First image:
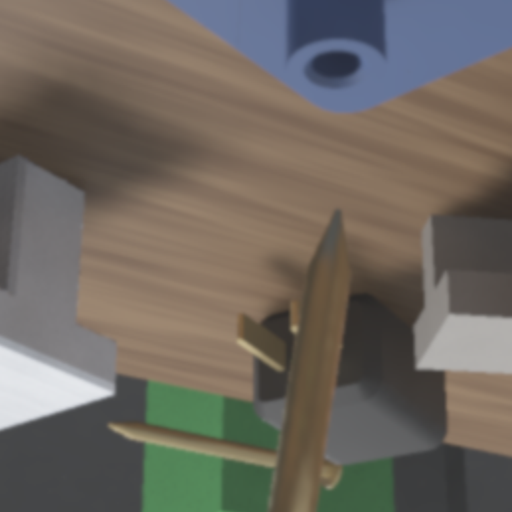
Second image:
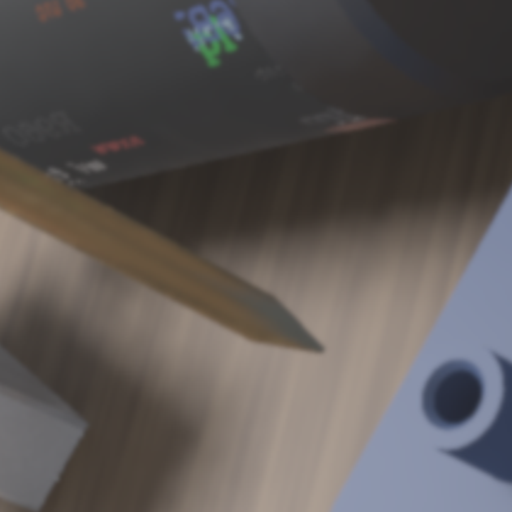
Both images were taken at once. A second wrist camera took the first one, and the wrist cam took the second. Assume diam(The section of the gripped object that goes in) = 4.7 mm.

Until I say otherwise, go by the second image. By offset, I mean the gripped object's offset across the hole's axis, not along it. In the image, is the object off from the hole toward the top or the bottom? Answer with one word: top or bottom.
bottom

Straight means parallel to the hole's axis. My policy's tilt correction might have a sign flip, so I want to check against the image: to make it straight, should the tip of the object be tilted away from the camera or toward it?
The tip should be tilted away from the camera.

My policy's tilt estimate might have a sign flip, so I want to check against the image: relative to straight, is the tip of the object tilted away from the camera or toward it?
The tip is tilted toward the camera.

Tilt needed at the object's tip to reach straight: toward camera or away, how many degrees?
Away, 11.3°

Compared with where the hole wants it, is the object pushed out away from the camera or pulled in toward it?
Pushed out
